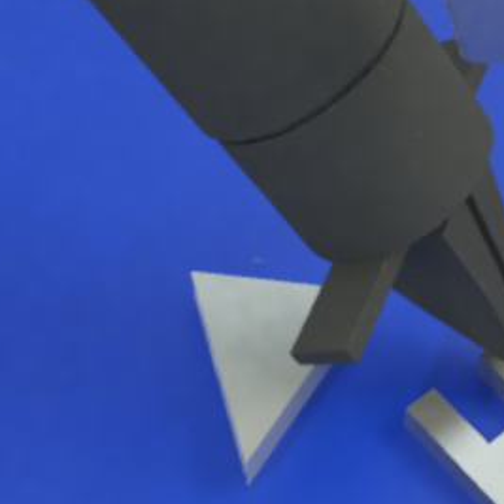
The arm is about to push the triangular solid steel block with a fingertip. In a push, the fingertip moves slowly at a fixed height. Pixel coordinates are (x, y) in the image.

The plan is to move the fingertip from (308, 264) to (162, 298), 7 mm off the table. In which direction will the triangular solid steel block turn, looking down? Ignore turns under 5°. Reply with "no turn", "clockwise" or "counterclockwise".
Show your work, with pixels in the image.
In the image, it goes mostly left.
The center of mass is at (268, 351).
The push's line passes above the center of mass.
Pushing left, above the center of mass, turns it counterclockwise.
Answer: counterclockwise
